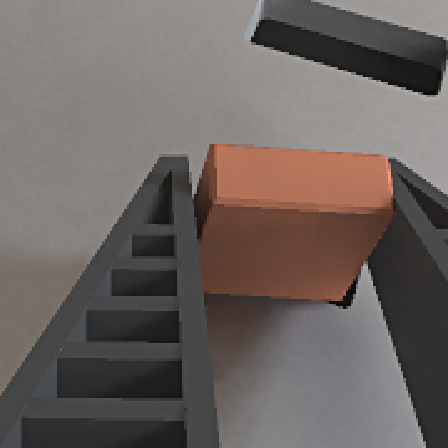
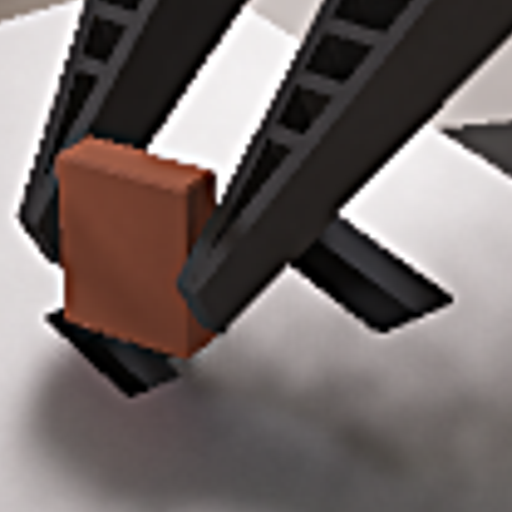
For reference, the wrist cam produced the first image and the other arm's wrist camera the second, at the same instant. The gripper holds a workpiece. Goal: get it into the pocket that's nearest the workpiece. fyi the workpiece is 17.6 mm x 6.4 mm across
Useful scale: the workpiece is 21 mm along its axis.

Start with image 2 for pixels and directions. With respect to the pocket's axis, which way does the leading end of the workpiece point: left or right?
Right
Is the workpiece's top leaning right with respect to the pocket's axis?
No
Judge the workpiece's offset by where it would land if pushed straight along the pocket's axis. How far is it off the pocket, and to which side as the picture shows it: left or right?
3 mm to the right
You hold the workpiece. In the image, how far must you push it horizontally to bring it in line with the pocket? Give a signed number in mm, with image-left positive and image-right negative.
+3 mm
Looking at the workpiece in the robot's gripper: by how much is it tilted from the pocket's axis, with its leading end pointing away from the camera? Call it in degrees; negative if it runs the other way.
-7
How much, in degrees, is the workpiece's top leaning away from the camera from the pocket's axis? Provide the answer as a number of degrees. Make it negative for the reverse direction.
7
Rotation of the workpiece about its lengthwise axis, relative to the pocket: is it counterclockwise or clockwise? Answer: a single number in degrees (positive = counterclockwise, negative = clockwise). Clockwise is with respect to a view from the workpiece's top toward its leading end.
21
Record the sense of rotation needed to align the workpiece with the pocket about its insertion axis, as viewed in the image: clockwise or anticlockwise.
clockwise
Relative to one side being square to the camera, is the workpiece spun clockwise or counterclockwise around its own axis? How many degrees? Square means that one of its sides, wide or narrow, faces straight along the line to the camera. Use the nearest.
36° clockwise
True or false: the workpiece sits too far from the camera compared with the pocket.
True
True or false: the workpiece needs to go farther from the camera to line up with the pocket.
False
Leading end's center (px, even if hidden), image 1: [259, 269]
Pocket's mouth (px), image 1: [276, 252]
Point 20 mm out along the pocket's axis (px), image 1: [296, 150]
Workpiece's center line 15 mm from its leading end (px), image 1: [288, 207]
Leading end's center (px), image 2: [140, 331]
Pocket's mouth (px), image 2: [110, 345]
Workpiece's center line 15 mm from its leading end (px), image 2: [137, 213]
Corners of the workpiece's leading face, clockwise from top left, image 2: [69, 322], [96, 303], [213, 340], [187, 360]
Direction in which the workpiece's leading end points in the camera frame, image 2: [0.02, 0.87, 0.49]
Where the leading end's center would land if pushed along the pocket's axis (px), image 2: [140, 340]
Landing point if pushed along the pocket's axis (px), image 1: [258, 275]
